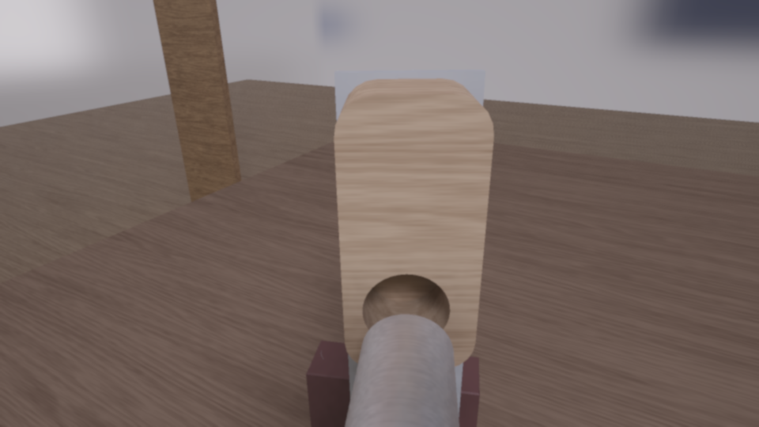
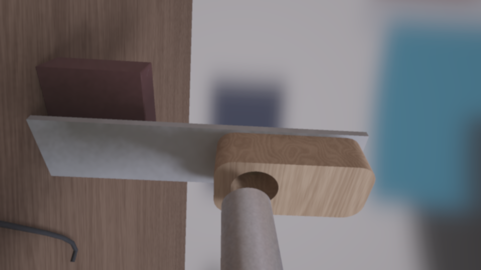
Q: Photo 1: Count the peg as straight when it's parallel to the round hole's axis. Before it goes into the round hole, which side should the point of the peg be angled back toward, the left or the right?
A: It should be angled back toward the left.
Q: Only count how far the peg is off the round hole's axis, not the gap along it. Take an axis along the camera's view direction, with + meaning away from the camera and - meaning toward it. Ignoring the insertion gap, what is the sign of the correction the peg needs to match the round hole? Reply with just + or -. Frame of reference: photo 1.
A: -
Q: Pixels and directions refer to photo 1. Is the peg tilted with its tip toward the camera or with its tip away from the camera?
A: It's tilted 3° with its tip away from the camera.
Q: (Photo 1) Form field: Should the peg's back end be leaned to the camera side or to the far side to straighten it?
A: The back end should be leaned 3° to the far side.
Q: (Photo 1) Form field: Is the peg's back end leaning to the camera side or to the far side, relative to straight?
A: The back end leans 3° to the camera side.
